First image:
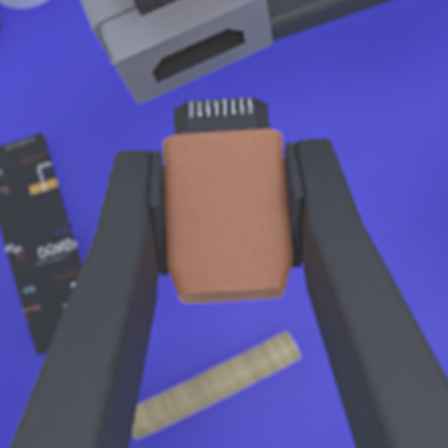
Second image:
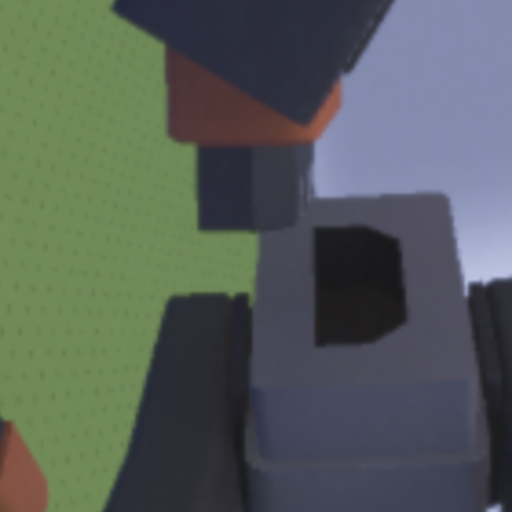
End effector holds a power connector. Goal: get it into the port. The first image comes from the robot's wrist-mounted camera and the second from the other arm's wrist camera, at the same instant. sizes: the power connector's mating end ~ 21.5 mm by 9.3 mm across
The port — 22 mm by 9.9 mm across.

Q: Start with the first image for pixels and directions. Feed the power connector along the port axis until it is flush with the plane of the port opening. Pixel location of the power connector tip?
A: [203, 72]
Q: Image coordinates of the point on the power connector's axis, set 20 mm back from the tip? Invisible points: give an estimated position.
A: [225, 191]
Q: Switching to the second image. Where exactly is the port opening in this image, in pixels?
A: [358, 281]
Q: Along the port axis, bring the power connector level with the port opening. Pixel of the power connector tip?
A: [269, 284]
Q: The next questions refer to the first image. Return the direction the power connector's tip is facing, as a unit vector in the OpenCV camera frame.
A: [-0.04, -0.87, 0.49]
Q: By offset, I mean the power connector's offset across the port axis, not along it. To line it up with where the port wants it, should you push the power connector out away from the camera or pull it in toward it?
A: Pull in
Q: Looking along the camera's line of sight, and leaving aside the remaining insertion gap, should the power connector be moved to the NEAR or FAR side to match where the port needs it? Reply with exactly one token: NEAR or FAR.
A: NEAR
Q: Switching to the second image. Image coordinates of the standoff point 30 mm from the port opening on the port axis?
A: [345, 30]
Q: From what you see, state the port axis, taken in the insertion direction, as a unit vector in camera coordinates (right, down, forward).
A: [0.06, 0.86, 0.51]
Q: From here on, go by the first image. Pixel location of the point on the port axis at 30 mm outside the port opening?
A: [254, 171]
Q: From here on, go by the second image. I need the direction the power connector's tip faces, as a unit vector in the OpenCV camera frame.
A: [0.02, 0.98, 0.19]
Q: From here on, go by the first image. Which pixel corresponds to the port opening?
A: [198, 53]
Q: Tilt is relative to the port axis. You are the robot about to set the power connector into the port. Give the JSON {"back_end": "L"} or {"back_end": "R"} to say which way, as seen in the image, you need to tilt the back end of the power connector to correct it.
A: {"back_end": "R"}
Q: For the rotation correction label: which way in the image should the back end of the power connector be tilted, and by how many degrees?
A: Right, 19.8°
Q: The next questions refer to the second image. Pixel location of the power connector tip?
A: [262, 209]
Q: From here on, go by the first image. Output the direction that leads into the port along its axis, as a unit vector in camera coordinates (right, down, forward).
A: [-0.38, -0.80, 0.47]
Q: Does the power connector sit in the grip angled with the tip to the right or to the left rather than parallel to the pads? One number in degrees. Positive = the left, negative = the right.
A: 0.0
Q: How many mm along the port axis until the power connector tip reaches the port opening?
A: 9.8 mm
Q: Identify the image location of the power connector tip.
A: [220, 107]
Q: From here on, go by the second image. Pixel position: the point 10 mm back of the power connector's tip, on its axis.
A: [260, 114]
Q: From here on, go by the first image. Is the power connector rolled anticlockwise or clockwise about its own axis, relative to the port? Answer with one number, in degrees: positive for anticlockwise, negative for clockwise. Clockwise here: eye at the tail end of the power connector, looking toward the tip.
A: -6.4
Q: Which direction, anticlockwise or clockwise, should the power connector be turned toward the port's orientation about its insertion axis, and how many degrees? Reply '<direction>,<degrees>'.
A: anticlockwise,6.4
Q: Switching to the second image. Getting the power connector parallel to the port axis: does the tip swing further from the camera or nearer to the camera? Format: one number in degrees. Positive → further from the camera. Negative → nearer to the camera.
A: 19.9
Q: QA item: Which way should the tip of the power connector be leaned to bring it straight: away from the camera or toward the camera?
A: The tip should be leaned 19.9° away from the camera.
